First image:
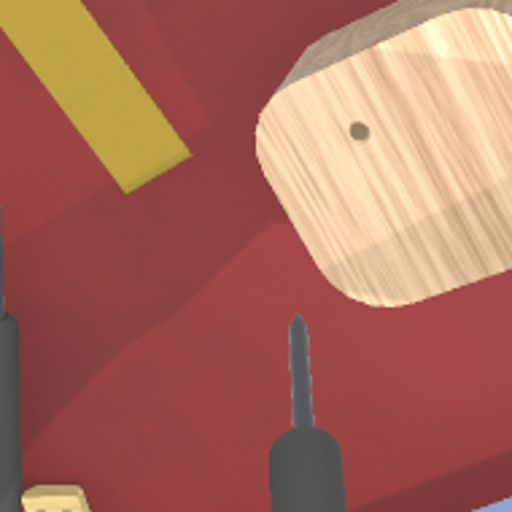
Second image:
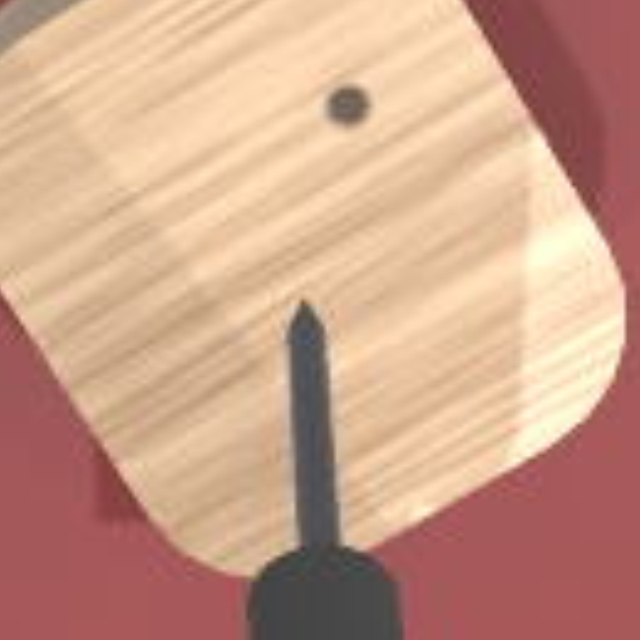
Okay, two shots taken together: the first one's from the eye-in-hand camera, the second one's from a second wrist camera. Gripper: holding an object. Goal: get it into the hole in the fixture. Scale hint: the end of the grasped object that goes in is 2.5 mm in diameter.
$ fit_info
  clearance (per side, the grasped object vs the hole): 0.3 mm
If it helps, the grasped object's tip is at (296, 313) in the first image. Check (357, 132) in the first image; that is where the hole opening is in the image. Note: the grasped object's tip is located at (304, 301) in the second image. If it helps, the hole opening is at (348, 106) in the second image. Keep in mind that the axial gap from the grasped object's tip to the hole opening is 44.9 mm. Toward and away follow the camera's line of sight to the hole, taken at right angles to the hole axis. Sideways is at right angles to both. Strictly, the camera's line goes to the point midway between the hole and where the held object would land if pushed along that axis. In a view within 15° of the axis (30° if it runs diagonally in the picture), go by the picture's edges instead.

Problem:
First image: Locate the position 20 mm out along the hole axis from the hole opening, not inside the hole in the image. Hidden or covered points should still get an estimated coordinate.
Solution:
(326, 188)

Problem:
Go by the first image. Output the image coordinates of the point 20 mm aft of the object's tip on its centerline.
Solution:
(302, 401)

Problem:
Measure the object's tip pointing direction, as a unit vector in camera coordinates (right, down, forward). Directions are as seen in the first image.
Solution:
[0.01, -0.57, 0.82]

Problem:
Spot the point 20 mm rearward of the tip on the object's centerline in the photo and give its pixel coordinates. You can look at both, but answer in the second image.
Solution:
(316, 489)

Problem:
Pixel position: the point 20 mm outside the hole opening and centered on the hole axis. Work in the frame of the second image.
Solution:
(371, 169)

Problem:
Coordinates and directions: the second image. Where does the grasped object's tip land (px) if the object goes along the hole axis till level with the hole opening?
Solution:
(266, 136)

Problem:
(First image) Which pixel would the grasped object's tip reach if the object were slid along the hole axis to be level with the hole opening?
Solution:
(370, 171)

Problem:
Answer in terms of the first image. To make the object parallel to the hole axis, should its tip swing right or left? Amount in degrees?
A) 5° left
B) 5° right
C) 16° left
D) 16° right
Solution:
D

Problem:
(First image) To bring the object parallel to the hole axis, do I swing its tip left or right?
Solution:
right

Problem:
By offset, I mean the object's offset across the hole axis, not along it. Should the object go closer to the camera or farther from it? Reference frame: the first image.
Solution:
Closer

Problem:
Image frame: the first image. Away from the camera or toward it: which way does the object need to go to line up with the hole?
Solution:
toward

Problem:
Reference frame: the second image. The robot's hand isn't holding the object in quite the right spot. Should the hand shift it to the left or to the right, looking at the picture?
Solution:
It should shift it to the right.
